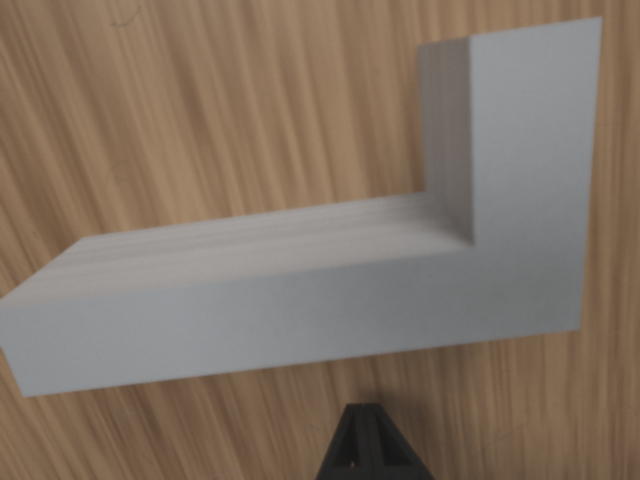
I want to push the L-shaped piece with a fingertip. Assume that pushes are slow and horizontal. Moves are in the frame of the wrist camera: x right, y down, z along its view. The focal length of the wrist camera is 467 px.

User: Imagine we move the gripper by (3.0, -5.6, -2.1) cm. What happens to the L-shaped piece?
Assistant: It slides, and turns counterclockwise by about 25° (seen from above).

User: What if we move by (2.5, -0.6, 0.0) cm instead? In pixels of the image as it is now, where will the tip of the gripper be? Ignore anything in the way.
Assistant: (468, 402)
